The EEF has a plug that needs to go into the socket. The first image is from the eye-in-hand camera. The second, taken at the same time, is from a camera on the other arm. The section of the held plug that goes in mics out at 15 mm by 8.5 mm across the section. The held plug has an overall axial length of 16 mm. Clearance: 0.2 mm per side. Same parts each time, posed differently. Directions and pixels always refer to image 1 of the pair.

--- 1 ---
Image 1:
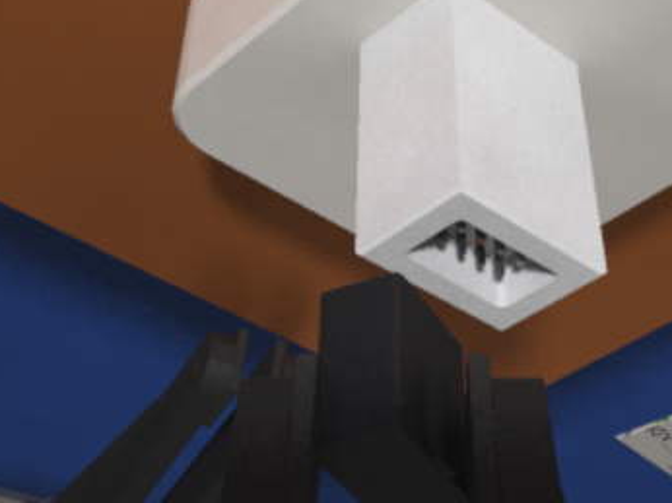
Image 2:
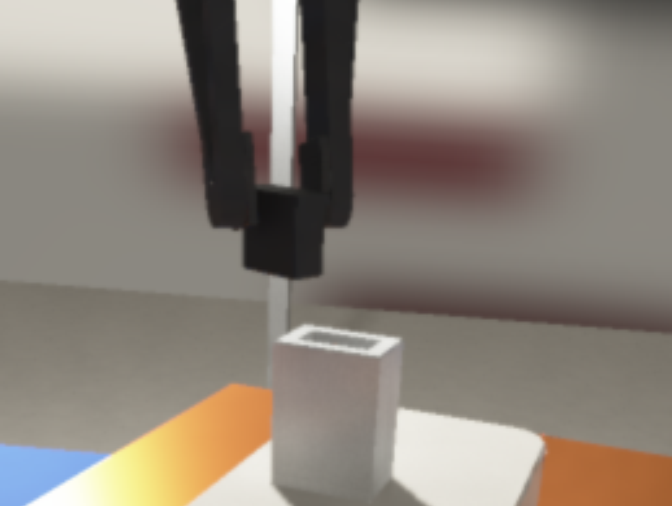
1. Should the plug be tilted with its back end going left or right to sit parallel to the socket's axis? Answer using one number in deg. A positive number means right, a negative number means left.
0

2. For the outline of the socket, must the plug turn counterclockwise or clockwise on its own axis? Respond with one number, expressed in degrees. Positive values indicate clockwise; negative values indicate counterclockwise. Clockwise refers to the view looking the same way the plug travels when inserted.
-22

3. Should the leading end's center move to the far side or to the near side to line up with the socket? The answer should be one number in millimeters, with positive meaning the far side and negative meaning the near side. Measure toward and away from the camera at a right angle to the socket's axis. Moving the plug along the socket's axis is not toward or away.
9.0

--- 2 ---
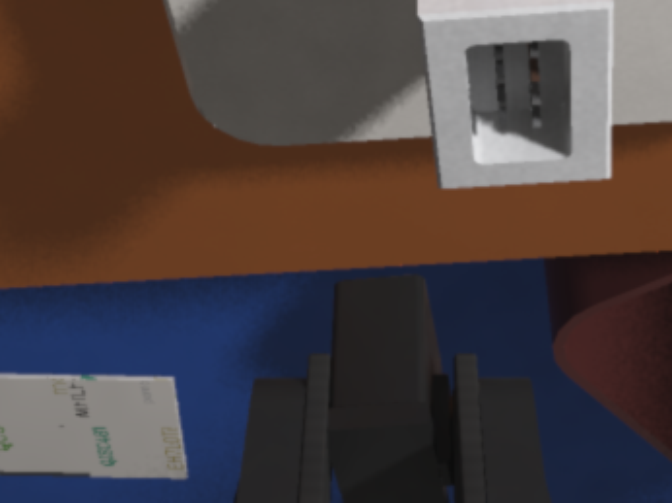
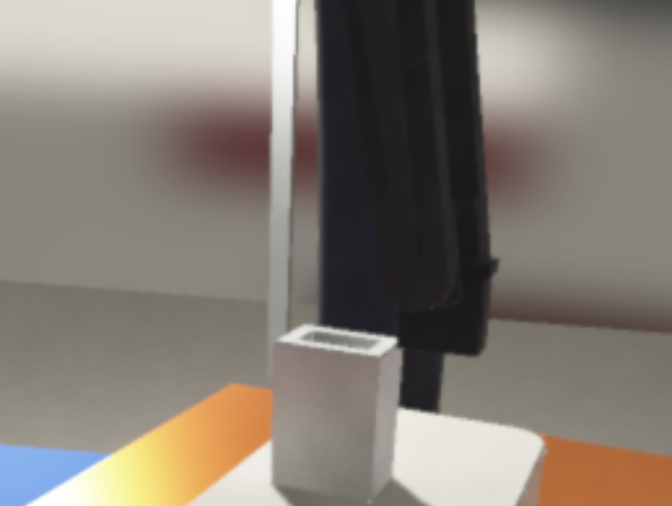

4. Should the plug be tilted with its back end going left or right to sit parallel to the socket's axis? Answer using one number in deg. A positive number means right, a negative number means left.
0

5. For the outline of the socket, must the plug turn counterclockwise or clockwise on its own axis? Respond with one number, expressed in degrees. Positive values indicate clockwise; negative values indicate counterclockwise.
2

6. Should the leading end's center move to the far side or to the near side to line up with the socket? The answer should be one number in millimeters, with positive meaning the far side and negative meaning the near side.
-24.8

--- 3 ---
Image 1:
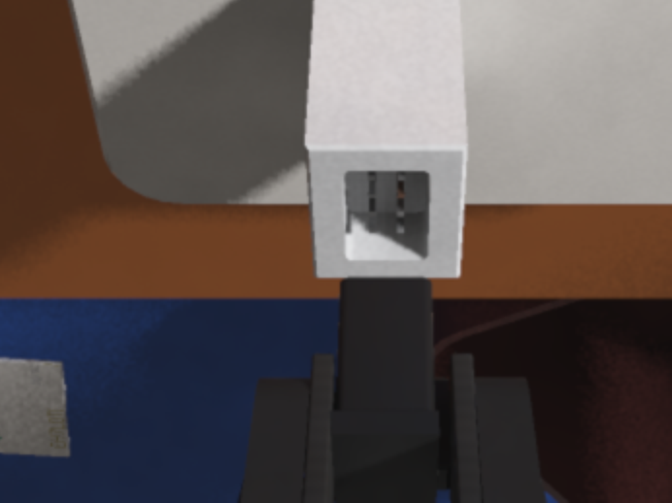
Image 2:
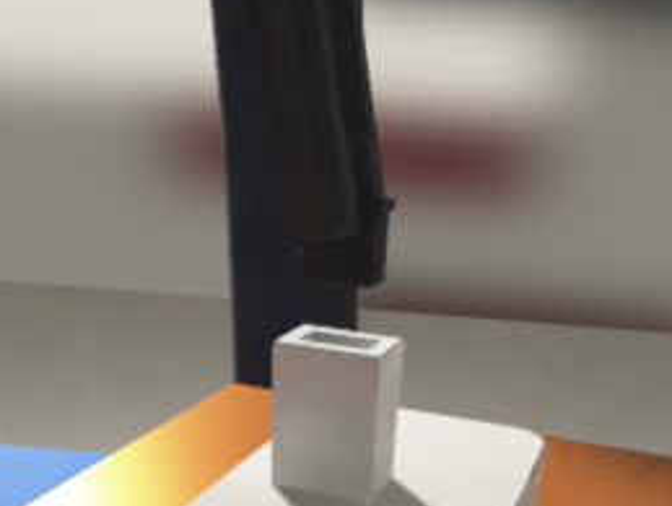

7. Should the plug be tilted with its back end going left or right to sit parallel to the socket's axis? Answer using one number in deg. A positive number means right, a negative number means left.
0

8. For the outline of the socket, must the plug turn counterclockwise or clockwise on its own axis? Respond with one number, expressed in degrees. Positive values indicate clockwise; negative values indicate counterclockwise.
0

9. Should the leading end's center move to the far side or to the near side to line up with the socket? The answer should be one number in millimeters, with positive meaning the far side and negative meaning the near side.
0.0

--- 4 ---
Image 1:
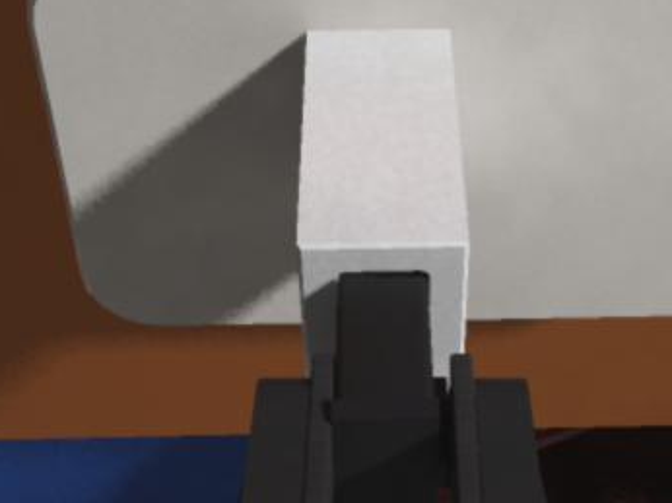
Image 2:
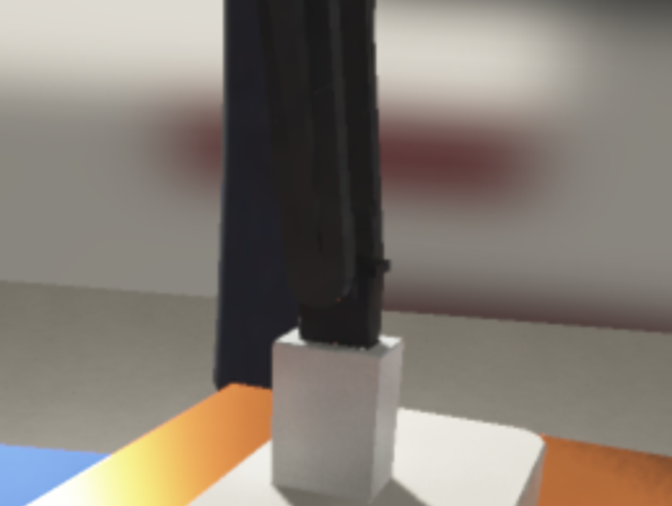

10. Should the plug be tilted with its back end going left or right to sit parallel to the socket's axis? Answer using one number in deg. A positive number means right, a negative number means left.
0

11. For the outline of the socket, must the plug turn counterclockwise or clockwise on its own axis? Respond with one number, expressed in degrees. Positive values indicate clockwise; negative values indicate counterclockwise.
0

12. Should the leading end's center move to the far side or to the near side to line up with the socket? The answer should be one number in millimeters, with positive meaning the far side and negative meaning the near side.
0.0

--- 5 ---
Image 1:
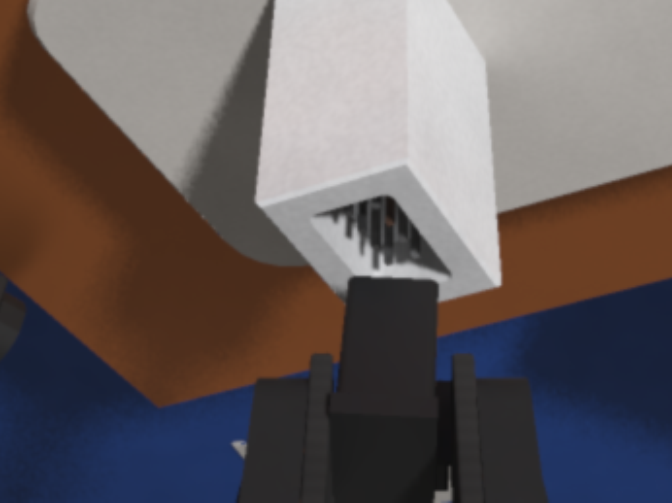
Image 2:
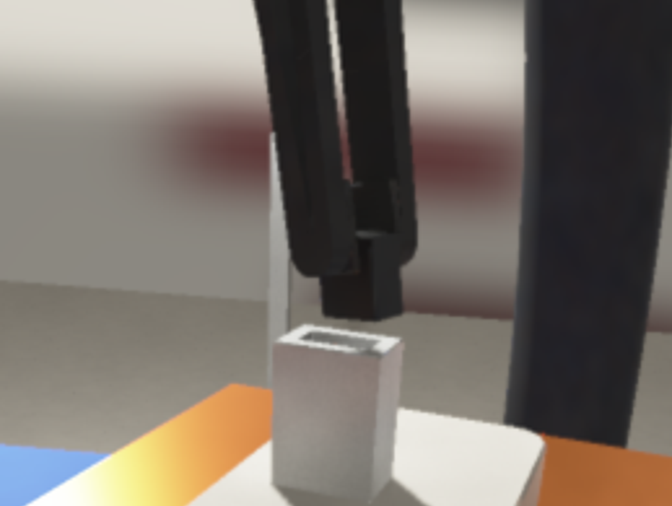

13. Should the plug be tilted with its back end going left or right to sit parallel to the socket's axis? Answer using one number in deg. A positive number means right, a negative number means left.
3

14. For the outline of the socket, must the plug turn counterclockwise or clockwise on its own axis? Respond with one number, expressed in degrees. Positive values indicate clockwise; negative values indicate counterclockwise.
-25

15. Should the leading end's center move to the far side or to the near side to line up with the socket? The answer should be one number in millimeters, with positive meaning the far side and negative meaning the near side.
-4.9
